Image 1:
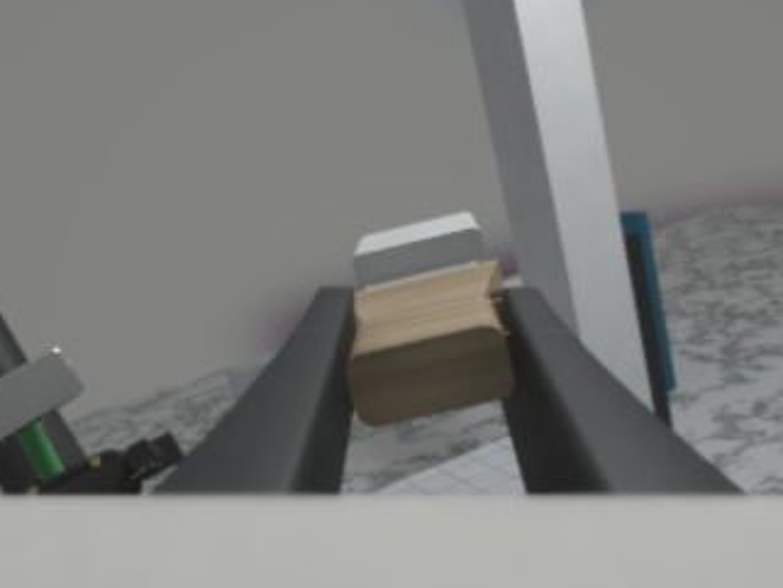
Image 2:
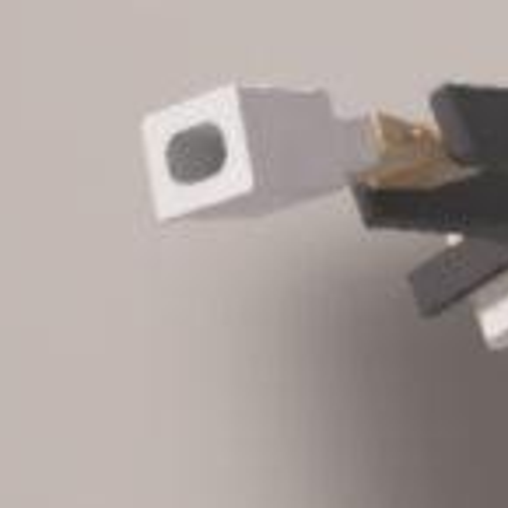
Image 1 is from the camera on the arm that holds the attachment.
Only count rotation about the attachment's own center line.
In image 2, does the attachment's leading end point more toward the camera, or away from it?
toward
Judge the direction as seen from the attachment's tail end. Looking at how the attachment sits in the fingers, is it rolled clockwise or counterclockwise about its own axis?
counterclockwise
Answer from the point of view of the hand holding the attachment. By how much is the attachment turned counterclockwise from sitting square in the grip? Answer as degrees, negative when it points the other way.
14
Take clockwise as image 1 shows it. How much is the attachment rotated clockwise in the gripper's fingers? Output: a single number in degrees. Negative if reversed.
-14
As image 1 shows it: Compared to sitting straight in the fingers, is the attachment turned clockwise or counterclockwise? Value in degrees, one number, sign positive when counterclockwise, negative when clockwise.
14
